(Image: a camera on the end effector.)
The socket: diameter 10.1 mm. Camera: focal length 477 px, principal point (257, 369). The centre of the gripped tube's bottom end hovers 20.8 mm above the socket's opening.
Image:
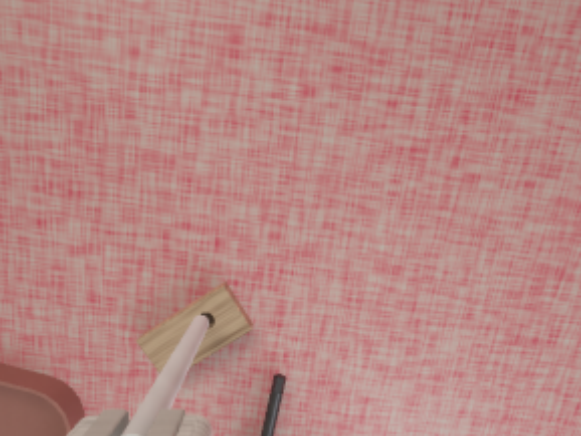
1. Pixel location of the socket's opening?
(205, 321)

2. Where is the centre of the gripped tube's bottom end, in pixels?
(201, 322)

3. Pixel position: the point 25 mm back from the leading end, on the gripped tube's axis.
(194, 335)

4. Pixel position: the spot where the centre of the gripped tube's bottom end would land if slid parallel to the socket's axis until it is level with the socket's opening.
(205, 314)

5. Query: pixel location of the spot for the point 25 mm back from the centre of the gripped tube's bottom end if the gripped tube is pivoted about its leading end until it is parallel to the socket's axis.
(194, 335)

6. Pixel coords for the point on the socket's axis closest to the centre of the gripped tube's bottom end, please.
(201, 330)

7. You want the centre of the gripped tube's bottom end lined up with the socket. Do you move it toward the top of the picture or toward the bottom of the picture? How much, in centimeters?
0.39 cm down

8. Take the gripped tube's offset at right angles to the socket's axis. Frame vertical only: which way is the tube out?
Toward the top
